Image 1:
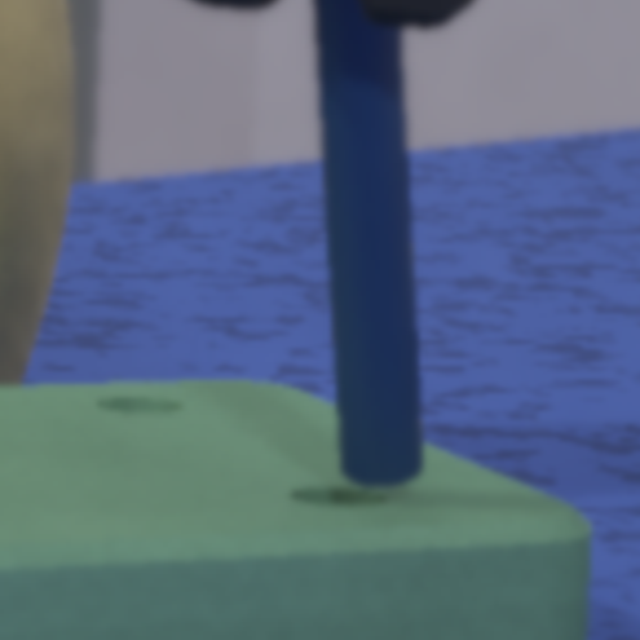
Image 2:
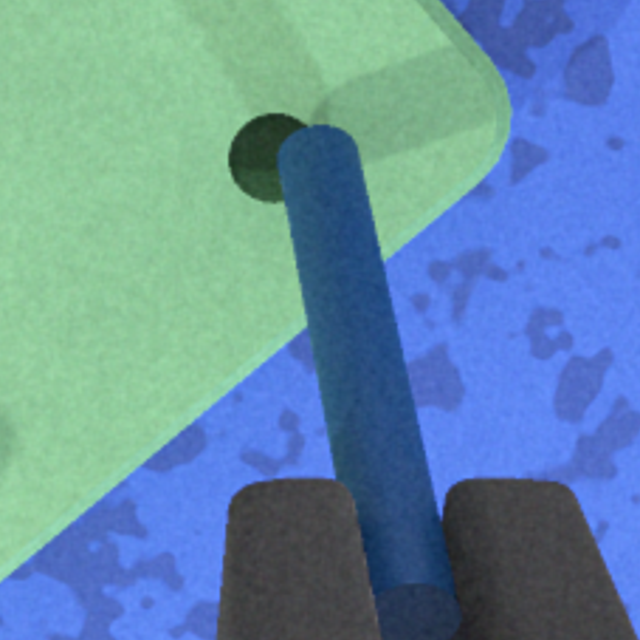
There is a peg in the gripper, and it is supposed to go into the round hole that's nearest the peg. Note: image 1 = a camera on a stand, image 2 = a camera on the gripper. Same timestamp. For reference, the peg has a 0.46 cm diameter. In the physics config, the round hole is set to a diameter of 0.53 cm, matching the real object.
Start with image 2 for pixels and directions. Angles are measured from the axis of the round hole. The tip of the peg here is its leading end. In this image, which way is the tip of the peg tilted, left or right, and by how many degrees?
Left, 1.8 degrees
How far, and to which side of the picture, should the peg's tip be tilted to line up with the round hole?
1.8° to the right
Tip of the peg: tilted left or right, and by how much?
Left by 1.8°
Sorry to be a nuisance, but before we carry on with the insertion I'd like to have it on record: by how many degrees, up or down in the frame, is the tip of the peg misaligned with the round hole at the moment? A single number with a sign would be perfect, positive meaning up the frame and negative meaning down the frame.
+23.2°
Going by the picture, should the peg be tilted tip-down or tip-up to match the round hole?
tip-down
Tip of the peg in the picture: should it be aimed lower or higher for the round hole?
lower
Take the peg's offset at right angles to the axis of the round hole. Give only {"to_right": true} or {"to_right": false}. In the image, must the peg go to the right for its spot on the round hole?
{"to_right": false}
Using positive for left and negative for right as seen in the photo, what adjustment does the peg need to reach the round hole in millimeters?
+2.3 mm
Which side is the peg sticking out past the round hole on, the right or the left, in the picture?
right
